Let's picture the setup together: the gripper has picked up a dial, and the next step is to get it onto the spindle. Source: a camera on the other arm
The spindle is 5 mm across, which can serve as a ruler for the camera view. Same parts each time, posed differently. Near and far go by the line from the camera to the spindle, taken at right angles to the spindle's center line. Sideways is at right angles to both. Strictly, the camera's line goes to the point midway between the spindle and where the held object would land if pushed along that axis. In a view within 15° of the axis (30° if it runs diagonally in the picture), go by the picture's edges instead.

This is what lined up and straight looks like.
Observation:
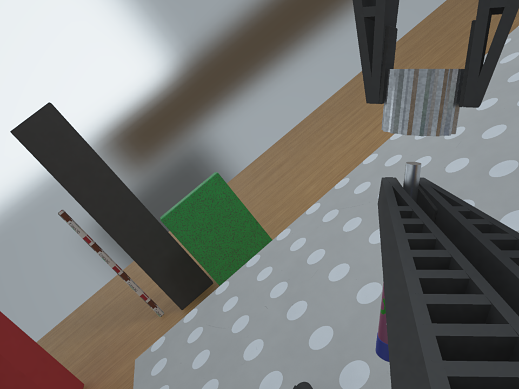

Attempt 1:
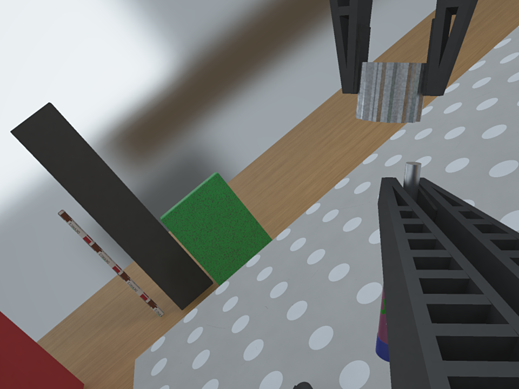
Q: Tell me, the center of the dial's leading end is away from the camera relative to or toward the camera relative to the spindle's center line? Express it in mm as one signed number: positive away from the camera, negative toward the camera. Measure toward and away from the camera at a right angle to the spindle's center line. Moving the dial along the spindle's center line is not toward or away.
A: 13.3
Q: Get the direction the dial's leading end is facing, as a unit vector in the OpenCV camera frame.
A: [-0.01, 0.95, 0.33]

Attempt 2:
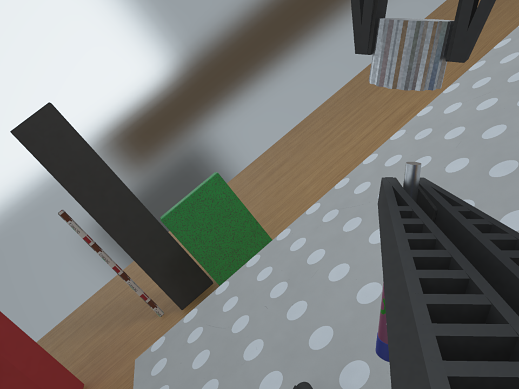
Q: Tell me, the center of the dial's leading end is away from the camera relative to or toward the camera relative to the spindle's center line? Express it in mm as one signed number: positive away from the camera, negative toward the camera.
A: 3.3
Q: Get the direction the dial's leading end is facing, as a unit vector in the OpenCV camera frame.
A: [-0.02, 0.89, 0.45]

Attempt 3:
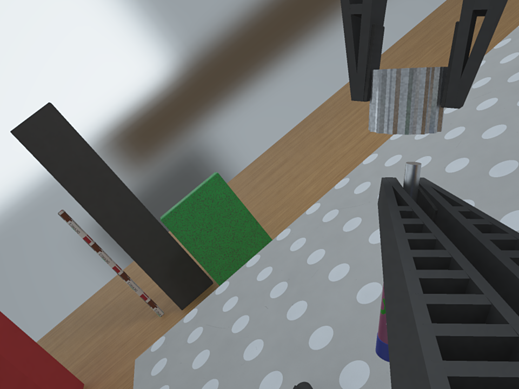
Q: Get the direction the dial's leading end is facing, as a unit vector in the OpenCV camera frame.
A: [0.04, 0.96, 0.29]

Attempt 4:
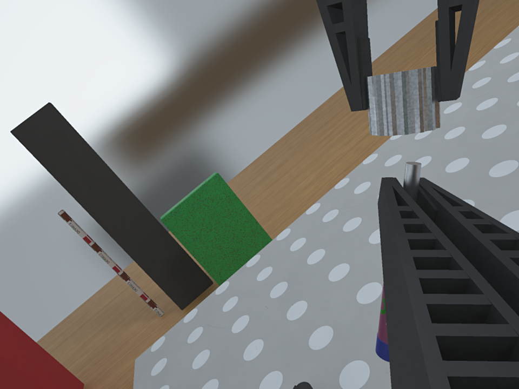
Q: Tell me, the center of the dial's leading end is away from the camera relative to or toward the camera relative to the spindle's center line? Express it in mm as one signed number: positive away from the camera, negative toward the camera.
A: 4.4
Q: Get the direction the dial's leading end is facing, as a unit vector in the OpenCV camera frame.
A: [0.15, 0.95, 0.26]

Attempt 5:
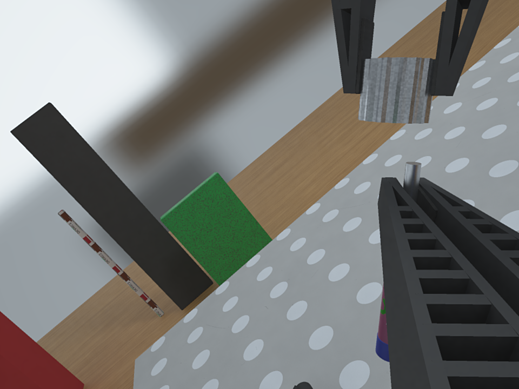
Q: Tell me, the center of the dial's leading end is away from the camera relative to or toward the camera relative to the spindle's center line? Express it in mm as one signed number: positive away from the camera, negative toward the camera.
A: 1.6
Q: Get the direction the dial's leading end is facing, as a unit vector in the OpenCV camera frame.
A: [-0.02, 0.96, 0.27]

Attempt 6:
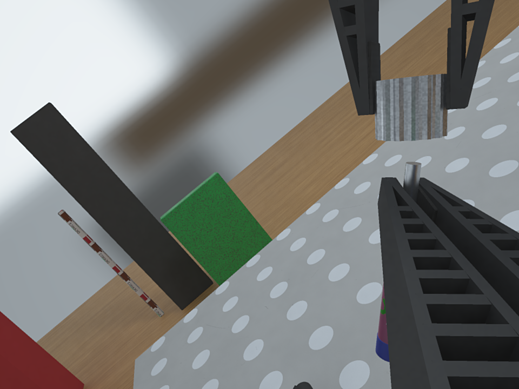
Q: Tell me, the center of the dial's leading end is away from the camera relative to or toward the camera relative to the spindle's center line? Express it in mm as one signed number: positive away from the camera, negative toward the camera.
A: 3.4
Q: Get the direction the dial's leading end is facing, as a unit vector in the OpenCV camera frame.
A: [0.09, 0.97, 0.24]

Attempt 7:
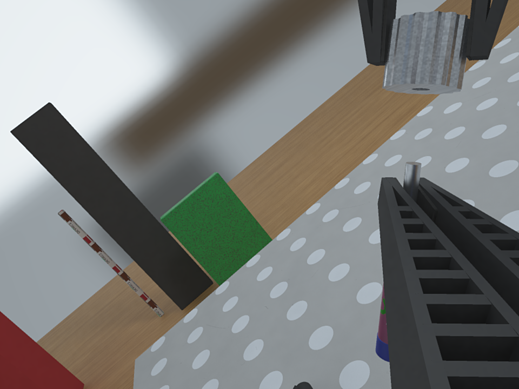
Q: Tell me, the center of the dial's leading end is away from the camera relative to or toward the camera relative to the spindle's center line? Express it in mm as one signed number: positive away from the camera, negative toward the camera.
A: -4.3
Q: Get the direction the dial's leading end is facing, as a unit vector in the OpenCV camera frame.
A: [-0.08, 0.98, 0.15]
